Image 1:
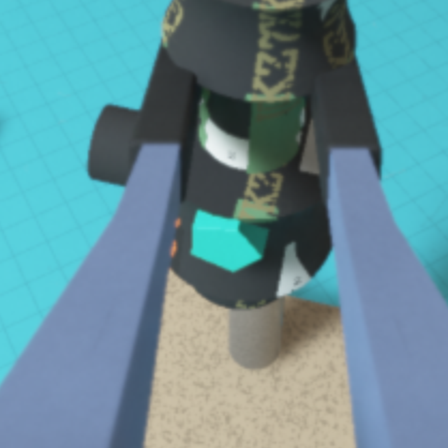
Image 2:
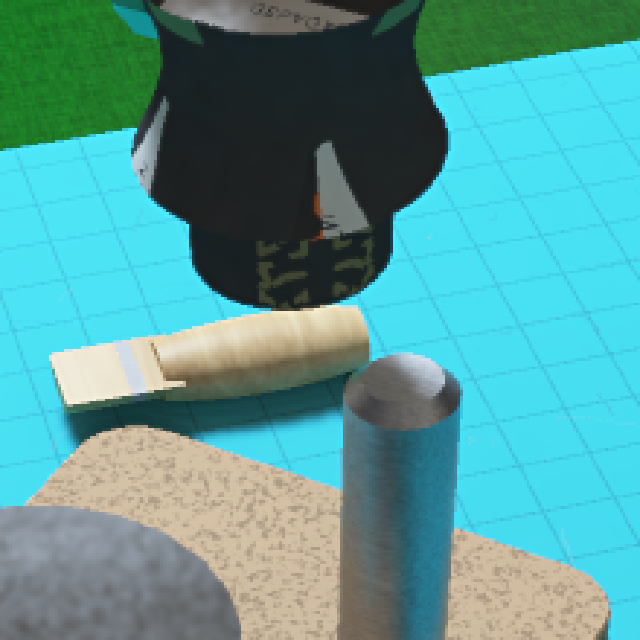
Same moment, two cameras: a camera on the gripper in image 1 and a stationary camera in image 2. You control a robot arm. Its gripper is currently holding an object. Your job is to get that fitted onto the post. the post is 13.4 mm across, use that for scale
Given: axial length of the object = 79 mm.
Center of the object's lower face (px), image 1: (239, 258)
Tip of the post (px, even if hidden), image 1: (259, 231)
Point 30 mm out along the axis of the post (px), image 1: (263, 142)
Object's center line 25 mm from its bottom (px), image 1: (246, 180)
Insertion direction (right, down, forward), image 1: [0.01, 0.72, 0.69]
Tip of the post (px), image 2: (403, 378)
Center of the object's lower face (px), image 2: (291, 249)
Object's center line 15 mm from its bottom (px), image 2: (289, 134)
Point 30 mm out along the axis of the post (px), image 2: (413, 145)
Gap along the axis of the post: 11.9 mm
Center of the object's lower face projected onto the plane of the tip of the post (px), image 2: (290, 337)
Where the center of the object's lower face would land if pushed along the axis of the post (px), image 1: (238, 290)
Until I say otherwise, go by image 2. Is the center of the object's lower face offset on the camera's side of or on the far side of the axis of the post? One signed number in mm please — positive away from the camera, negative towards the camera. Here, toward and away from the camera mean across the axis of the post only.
7.7
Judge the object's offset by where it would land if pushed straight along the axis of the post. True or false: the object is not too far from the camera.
False
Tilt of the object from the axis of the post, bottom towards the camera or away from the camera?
Away
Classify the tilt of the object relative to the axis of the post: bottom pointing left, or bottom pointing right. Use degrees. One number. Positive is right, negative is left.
1
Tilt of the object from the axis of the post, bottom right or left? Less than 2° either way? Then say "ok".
ok
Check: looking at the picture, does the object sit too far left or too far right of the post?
Too far left
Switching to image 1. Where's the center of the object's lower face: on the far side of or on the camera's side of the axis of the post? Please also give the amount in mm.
14.6 mm to the camera's side
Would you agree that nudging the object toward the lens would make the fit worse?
Yes
